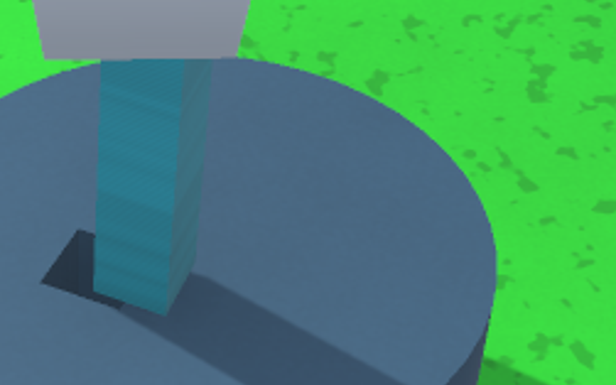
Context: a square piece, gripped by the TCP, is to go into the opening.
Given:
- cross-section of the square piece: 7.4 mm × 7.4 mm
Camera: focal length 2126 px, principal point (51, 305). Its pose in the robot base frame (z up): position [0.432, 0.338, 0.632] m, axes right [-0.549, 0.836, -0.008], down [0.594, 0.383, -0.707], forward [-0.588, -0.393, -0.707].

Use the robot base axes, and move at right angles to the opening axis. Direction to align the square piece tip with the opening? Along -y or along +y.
-y
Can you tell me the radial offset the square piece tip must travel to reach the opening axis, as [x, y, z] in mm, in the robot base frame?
[0.6, -4.8, 0.0]
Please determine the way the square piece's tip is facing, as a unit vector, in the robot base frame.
[-0.06, -0.06, -1.00]
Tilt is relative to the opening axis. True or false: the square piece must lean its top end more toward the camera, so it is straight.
False
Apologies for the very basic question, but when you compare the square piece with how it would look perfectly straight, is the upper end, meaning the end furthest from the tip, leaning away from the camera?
No
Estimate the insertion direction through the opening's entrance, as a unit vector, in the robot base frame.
[0.00, 0.00, -1.00]
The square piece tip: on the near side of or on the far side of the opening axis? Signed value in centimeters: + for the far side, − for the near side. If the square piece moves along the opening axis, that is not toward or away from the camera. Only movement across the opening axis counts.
-0.2
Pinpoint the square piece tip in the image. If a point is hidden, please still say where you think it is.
(144, 280)
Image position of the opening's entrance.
(98, 268)
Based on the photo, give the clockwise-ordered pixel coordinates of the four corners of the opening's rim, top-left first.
(78, 228), (156, 254), (119, 309), (39, 282)
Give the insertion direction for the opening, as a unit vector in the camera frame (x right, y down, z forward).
[0.01, 0.71, 0.71]
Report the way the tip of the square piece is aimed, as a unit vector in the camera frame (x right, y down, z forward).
[-0.01, 0.65, 0.76]
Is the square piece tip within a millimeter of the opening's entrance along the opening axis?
yes
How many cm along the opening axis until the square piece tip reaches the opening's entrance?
0.1 cm
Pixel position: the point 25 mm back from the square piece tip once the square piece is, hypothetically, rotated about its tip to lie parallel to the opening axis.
(150, 76)
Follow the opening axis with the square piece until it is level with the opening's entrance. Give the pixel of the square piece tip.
(144, 284)
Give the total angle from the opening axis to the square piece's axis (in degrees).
4.6°
